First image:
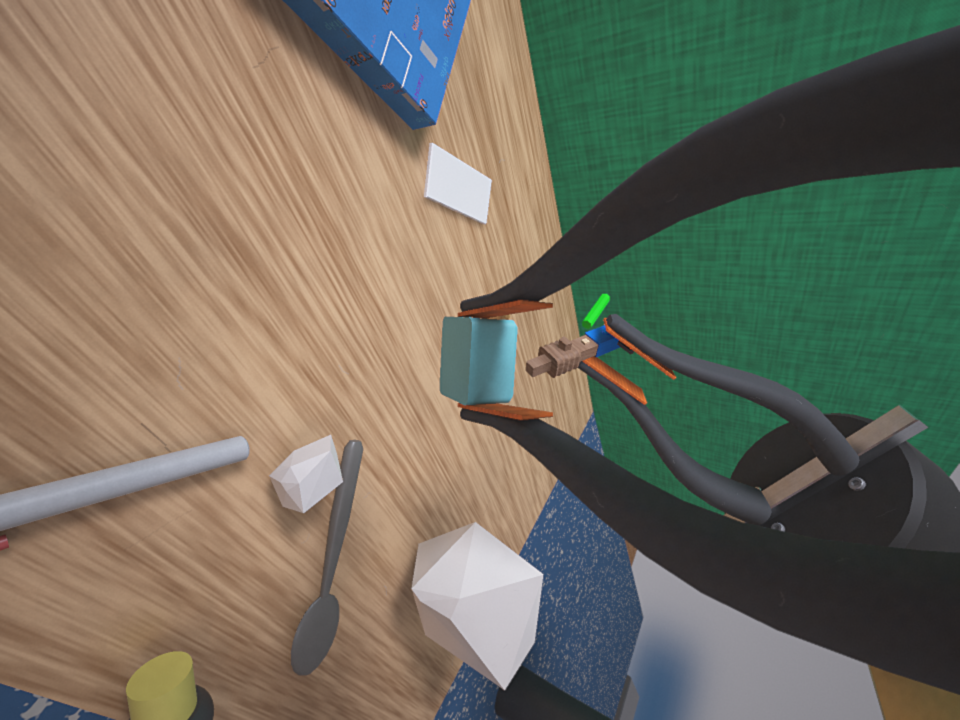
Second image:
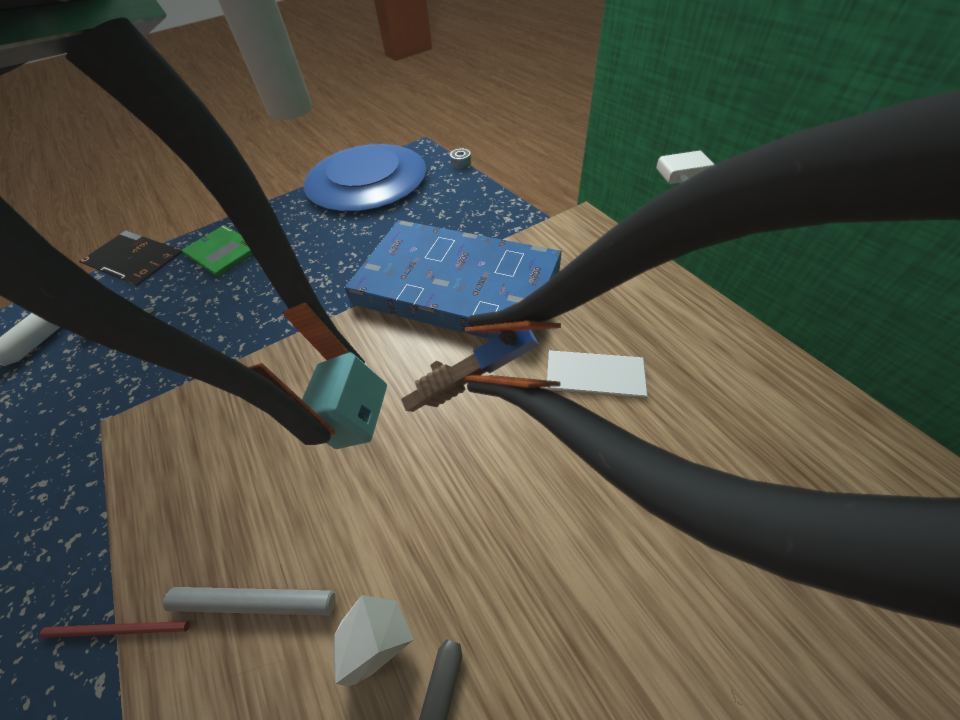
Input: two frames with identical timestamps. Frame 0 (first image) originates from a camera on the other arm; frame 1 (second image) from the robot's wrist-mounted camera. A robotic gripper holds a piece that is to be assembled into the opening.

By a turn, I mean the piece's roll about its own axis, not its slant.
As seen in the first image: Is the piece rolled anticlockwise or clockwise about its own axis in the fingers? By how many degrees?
anticlockwise, 13 deg
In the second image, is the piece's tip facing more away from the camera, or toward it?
away
